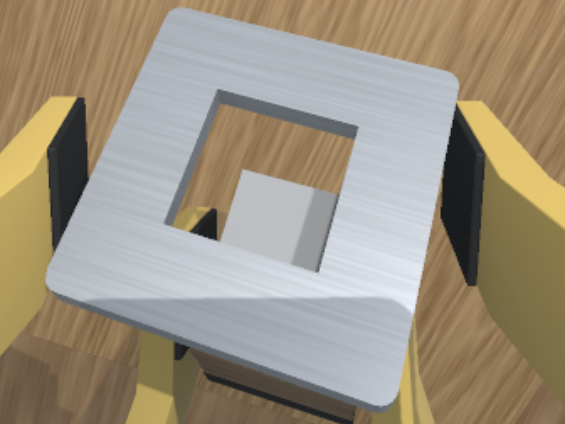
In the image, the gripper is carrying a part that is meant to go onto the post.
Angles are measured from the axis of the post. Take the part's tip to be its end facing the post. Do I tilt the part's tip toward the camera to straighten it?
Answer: No.
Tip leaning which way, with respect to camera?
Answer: Toward the camera.
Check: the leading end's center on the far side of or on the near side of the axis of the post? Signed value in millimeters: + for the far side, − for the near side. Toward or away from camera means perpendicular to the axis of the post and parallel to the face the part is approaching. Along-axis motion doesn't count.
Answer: 7.3
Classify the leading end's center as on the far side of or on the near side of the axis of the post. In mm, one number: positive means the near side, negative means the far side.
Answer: -7.3
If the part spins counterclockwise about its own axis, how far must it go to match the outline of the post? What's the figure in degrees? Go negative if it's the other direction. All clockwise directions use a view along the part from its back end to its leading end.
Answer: 1
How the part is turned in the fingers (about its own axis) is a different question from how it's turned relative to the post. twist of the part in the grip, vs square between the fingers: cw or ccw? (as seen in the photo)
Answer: cw
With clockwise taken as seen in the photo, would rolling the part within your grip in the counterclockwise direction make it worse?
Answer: No
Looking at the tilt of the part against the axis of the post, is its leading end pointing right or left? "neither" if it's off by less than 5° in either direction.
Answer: neither
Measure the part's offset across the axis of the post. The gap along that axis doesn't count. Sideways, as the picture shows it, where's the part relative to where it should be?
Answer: Too far left
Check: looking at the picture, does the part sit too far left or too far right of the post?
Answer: Too far left
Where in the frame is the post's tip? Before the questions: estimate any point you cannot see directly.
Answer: [287, 248]
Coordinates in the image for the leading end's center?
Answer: [265, 186]
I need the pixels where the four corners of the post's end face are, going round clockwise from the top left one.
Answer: [242, 169], [367, 202], [337, 339], [202, 297]
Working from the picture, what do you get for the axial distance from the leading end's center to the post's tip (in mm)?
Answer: 5.2 mm
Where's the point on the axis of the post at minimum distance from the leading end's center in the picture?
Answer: [285, 237]
